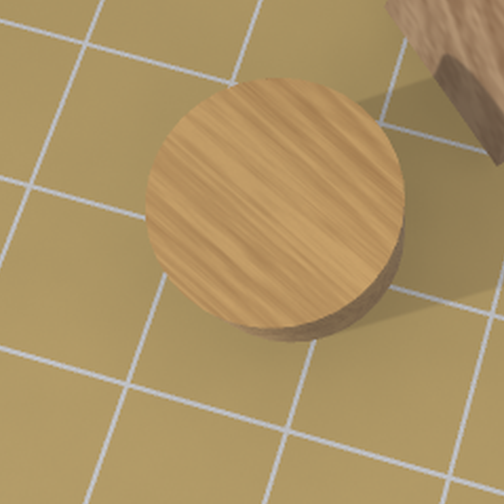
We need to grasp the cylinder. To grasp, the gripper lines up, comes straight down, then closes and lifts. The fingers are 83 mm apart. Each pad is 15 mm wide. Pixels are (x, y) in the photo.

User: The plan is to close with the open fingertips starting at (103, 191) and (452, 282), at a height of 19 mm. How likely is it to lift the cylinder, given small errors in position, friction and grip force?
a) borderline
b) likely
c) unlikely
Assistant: b
